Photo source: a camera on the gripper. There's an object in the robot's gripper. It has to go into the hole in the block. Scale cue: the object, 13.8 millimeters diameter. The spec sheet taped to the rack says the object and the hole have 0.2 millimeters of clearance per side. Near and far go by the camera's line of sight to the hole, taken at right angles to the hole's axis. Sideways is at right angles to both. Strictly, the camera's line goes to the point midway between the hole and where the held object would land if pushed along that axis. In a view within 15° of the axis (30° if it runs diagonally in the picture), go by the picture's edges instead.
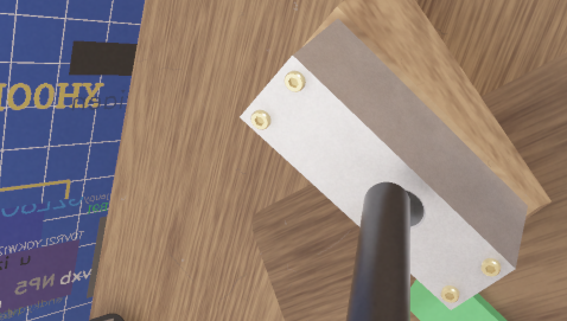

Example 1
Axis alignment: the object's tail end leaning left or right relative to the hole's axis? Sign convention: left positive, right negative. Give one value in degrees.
-11
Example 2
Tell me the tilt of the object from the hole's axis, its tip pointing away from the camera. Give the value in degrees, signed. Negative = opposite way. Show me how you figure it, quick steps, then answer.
Tip at (387, 200)
50 mm back along its center line: (380, 294)
If it were straight, that would be at (327, 308)
The difference has a component of 30.6 px toward the camera
At about 3.07 px/mm, that's 30.6 / 3.07 = 10.0 mm
Its tail end leans asin(10.0 / 50) = 12° that way, so its tip points away from the camera
=> 12
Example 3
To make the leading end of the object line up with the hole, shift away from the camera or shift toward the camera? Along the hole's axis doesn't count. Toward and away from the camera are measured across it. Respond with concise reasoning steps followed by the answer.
Tip at (387, 200), hole at (401, 209)
Gap along the axis ≈ 10.5 mm
Pushed straight in, it lands at (396, 183)
Its miss has a component of 21.3 px toward the camera
Scale that way ≈ 2.58 px/mm
Offset = 21.3 / 2.58 = 8.3 mm
=> Away
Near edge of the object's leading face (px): (393, 186)
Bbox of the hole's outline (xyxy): [380, 190, 423, 228]
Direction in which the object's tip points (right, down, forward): [0.01, -0.43, 0.90]
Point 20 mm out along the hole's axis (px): (384, 245)
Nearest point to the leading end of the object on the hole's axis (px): (393, 227)
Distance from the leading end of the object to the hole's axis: 9.9 mm
